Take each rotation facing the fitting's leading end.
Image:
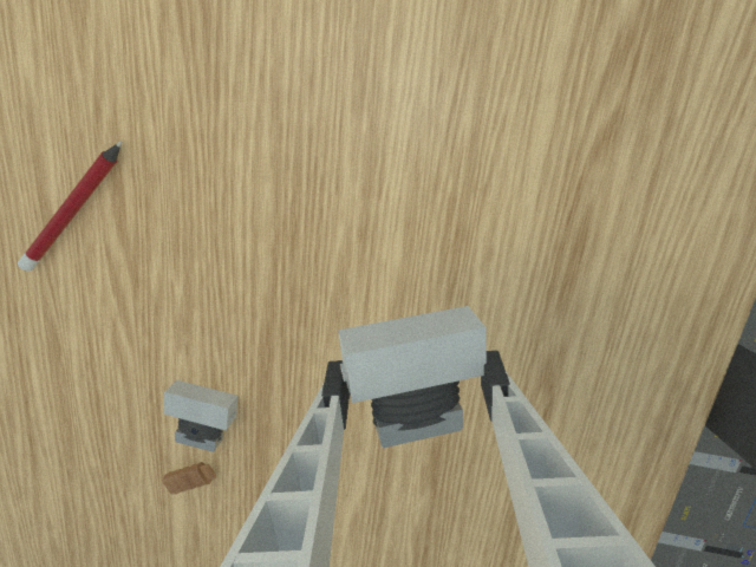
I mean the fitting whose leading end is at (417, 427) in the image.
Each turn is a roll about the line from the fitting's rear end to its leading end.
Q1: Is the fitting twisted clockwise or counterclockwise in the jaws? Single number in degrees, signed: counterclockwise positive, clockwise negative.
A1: -13
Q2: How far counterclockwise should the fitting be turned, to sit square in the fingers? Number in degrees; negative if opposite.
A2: 13
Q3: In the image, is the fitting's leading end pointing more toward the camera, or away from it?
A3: Away
